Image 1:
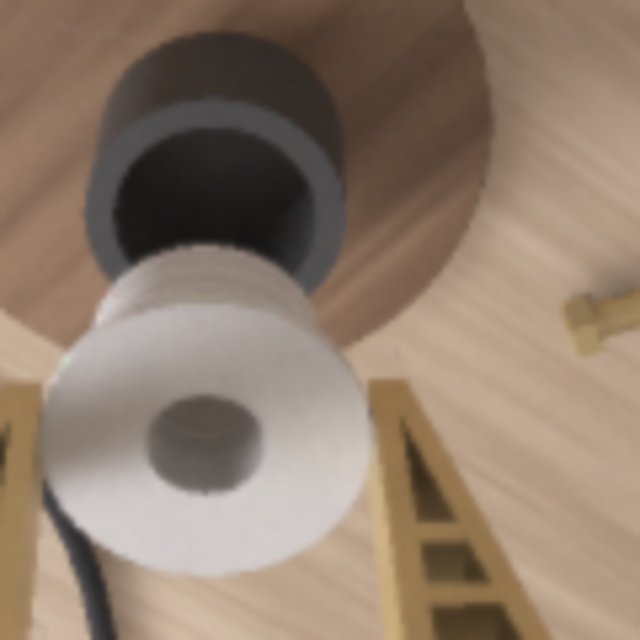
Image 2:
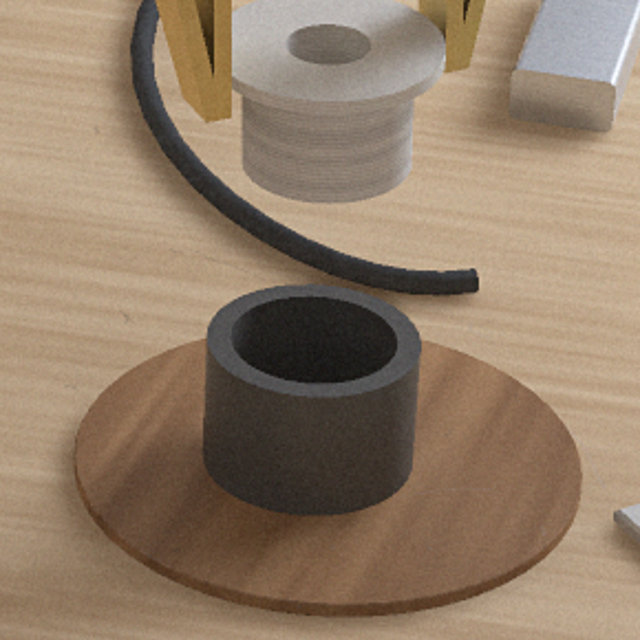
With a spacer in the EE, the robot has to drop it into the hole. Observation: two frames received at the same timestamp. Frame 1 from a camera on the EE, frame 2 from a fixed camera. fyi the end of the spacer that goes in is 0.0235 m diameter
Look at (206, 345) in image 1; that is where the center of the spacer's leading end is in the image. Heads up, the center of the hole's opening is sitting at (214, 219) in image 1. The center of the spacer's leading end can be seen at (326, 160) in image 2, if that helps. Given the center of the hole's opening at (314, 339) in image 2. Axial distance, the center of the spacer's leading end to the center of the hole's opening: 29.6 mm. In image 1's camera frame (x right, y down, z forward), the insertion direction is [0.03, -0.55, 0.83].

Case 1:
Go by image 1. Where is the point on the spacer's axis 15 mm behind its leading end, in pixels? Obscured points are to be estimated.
(205, 428)
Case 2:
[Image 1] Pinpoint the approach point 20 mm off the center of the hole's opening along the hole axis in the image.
(208, 307)
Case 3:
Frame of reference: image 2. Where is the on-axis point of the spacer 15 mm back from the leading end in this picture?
(328, 63)
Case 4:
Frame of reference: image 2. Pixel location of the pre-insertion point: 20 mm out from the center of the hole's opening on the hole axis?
(321, 217)
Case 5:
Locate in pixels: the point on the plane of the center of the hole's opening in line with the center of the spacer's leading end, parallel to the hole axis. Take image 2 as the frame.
(316, 343)
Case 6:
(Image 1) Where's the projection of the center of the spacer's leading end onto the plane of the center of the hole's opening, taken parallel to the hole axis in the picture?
(216, 210)
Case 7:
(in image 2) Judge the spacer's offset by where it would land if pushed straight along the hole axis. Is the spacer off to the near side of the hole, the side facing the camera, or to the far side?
near
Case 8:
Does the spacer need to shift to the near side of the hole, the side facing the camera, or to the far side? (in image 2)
far
